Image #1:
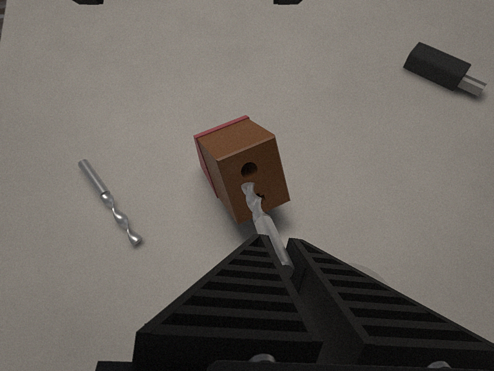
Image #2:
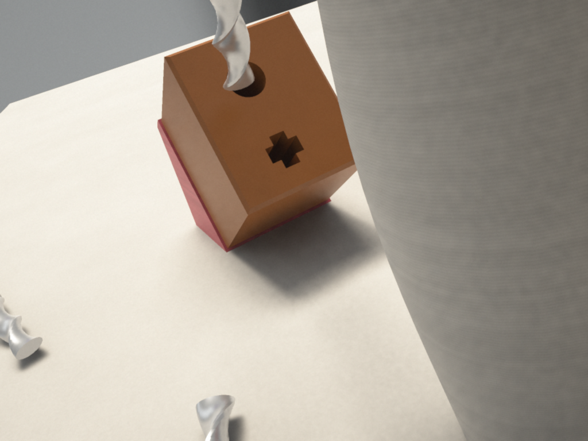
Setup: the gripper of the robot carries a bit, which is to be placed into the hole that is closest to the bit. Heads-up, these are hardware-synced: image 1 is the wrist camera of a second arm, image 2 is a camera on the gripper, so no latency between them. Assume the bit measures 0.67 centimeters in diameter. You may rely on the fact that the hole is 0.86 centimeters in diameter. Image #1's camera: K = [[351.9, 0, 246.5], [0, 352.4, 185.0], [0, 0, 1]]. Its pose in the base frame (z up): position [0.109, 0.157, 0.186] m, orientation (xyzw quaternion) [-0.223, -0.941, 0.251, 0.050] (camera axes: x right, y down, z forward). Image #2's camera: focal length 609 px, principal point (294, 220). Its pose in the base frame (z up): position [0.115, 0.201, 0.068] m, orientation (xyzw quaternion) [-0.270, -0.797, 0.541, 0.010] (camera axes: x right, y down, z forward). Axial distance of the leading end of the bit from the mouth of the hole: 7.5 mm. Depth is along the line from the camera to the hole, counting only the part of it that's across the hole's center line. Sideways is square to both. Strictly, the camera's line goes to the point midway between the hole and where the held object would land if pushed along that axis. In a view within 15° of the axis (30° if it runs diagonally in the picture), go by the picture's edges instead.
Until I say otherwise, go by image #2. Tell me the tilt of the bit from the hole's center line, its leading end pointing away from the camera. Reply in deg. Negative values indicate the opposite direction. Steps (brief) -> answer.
Leading end at (238, 82)
20 mm back along its center line: (228, 28)
If it were straight, that would be at (254, 29)
The difference has a component of 6.5 px toward the camera
At about 5.14 px/mm, that's 6.5 / 5.14 = 1.3 mm
Its rear end leans asin(1.3 / 20) = 4° that way, so its leading end points away from the camera
Final answer: 4
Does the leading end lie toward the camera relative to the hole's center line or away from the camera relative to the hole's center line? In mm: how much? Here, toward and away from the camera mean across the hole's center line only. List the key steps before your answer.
Image #2: leading end at (238, 82), hole at (246, 79)
Image #1: leading end at (247, 185), hole at (249, 170)
Let g be the gap along the axis, d the offset away from image #2's camera, and s the offset to the right in image #2
s ≈ -1.3 mm
In image #2 it looks -1.2 mm out along the axis: 0.47 g + 0.88 d + 0.01 s = -1.2
In image #1 it looks 4.3 mm out along the axis: 0.51 g - 0.3 d + 0.81 s = 4.3
Solving: g = 7.4 mm, d = -5.3 mm
Final answer: 5.3 mm toward
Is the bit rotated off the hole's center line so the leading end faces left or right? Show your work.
Leading end at (238, 82)
20 mm back along its center line: (228, 28)
If it were straight, that would be at (254, 29)
The difference has a component of 25.4 px left
At about 5.97 px/mm, that's 25.4 / 5.97 = 4.3 mm
Its rear end leans asin(4.3 / 20) = 12° that way, so its leading end points right
Final answer: right
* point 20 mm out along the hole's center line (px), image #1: (266, 186)
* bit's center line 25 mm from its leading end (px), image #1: (257, 208)
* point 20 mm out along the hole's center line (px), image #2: (262, 29)
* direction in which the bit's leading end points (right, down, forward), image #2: [0.00, 0.24, 0.97]
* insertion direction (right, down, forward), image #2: [-0.22, 0.24, 0.94]
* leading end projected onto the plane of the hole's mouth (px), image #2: (234, 98)
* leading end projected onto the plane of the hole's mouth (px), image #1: (242, 179)
